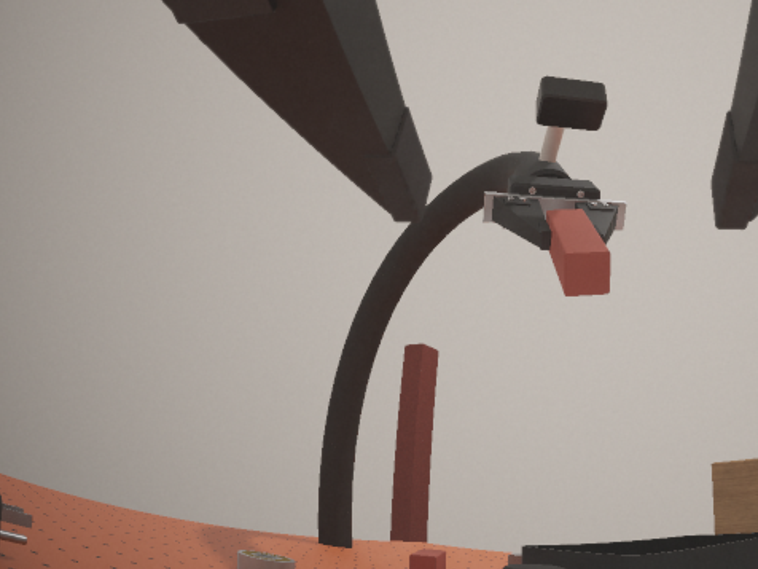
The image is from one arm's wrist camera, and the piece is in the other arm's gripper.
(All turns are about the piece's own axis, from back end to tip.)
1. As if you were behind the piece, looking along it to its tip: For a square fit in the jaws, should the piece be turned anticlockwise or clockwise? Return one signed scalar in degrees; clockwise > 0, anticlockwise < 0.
-6

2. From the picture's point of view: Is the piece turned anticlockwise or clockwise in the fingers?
Anticlockwise
